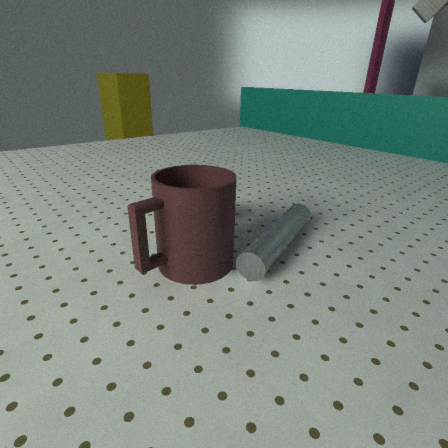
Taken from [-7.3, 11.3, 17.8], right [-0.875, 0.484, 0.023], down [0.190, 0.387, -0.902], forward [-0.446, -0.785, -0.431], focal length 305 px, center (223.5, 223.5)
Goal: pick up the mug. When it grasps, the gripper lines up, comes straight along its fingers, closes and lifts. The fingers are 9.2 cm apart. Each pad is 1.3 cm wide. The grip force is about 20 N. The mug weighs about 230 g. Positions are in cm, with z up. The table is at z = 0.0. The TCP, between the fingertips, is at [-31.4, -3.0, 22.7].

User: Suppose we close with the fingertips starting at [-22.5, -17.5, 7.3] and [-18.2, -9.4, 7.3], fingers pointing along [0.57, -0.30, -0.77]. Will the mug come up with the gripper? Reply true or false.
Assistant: true
